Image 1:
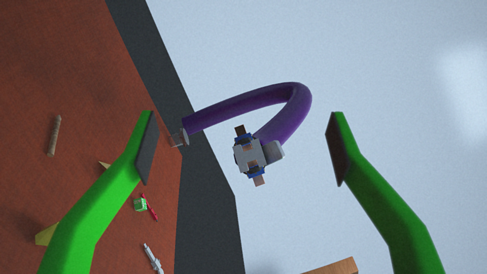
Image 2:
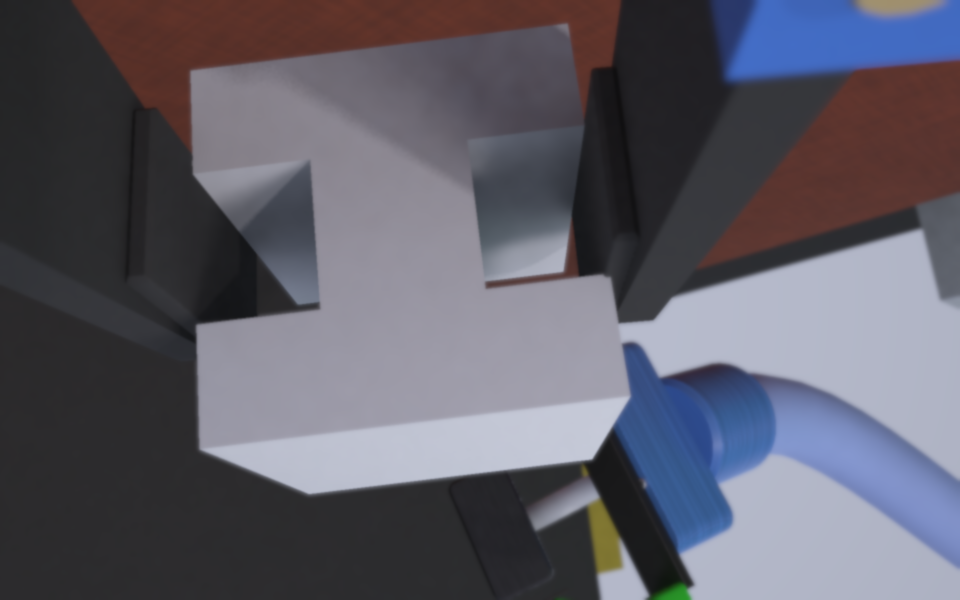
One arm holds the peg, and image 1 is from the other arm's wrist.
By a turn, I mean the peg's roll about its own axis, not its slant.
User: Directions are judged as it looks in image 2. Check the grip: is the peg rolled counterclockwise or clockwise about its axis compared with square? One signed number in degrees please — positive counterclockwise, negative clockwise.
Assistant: 2

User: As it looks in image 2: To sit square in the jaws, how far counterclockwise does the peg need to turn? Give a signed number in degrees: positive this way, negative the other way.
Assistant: -2
